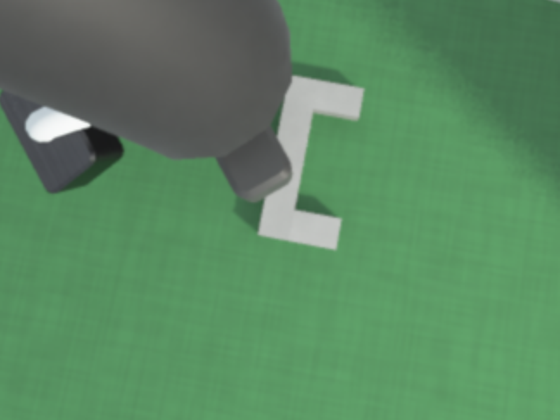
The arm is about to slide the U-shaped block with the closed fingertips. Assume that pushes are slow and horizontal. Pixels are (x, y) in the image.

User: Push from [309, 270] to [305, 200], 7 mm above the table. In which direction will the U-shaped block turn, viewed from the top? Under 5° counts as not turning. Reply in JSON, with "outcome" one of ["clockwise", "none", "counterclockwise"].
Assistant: {"outcome": "none"}
